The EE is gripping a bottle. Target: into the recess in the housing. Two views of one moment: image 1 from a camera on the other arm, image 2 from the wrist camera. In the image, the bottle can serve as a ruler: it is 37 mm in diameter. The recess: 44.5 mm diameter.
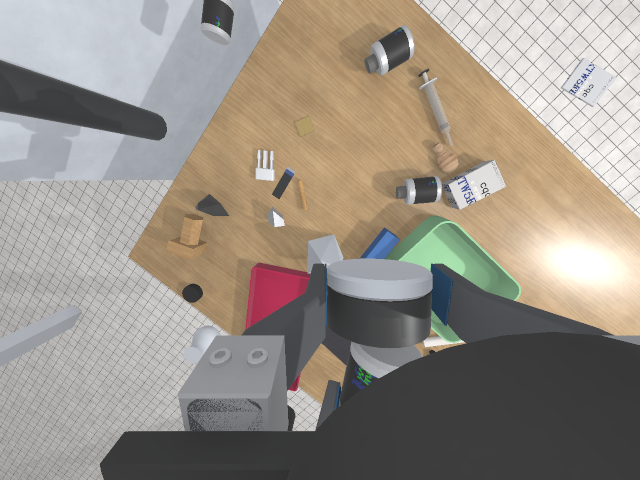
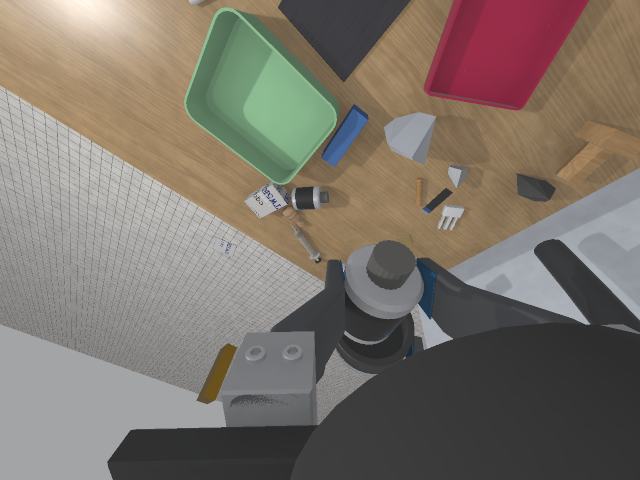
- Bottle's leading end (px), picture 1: [387, 345]
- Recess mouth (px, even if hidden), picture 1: [375, 320]
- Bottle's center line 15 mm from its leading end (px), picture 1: [381, 371]
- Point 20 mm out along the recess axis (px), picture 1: [375, 357]
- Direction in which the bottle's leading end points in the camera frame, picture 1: [0.18, -0.98, -0.12]
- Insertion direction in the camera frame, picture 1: [0.00, -1.00, -0.08]
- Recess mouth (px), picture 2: [372, 320]
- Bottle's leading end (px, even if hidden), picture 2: [363, 313]
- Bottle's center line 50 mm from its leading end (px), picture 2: [389, 265]
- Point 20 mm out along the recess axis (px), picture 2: [374, 306]
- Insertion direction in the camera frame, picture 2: [0.08, 0.67, 0.74]
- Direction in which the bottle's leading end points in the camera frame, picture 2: [-0.11, 0.67, 0.73]
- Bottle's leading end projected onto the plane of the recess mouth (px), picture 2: [361, 321]
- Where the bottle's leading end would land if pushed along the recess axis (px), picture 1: [388, 321]
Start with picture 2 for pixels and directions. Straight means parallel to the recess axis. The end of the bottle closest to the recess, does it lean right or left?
It leans left.
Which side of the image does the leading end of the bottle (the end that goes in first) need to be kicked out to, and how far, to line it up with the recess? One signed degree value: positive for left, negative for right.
-10.0°
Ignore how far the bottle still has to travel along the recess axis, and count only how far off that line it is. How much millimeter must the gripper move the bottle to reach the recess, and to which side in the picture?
6.1 mm to the right
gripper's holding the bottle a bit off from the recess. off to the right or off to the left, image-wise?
to the left
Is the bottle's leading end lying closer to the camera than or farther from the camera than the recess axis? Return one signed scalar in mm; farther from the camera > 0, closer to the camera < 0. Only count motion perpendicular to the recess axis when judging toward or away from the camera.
-2.1
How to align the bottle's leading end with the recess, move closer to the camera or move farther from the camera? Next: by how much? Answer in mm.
Farther, 2.1 mm
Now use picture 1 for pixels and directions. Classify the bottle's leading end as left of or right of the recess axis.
Right
